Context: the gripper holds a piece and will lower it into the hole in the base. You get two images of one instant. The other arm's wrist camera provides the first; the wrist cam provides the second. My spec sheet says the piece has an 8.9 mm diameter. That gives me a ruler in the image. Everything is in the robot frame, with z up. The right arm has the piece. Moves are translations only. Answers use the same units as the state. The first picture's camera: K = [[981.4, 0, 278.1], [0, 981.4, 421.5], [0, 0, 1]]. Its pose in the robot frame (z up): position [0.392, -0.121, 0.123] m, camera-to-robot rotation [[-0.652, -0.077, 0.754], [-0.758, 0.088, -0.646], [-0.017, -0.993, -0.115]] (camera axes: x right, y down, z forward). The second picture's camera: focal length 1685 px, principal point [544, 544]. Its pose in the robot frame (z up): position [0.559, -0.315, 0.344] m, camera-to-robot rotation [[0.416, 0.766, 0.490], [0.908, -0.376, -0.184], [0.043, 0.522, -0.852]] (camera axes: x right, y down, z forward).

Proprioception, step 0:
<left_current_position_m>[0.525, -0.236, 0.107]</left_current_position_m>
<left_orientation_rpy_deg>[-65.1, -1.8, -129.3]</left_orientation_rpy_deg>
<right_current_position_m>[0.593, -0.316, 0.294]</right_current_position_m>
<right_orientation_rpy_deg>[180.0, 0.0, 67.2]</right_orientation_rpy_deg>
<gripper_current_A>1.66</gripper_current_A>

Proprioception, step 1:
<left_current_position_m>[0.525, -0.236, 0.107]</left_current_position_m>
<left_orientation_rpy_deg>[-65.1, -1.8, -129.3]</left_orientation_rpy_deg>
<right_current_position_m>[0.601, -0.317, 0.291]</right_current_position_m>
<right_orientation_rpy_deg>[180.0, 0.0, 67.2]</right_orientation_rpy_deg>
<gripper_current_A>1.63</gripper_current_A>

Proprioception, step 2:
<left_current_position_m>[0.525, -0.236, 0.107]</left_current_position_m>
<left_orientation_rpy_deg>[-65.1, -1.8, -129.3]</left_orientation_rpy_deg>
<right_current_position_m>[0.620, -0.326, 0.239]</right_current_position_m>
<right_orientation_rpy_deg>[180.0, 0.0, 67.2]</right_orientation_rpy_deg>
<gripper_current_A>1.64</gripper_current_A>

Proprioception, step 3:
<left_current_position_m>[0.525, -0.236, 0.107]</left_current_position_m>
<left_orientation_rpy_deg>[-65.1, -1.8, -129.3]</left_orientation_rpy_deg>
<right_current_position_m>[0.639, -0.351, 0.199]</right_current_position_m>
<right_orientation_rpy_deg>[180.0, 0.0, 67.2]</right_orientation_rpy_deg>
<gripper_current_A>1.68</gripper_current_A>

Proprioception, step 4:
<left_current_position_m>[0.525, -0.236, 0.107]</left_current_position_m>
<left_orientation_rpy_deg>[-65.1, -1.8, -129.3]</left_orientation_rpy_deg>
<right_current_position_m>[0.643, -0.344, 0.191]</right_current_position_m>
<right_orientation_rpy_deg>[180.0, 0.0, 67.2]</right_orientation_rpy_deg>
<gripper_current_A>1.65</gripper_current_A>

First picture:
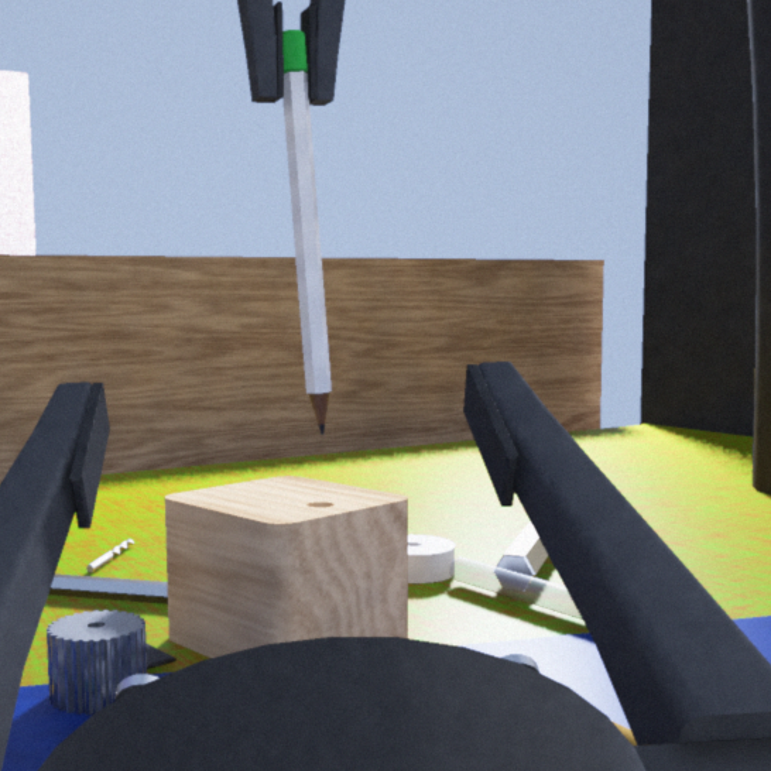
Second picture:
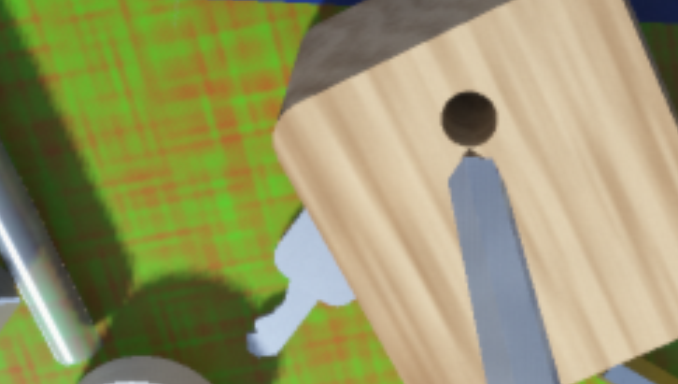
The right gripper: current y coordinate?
-0.344 m

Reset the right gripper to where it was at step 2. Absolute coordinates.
[0.620, -0.326, 0.239]

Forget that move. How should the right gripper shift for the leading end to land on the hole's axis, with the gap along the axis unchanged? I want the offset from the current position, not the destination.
[0.003, -0.001, 0.000]
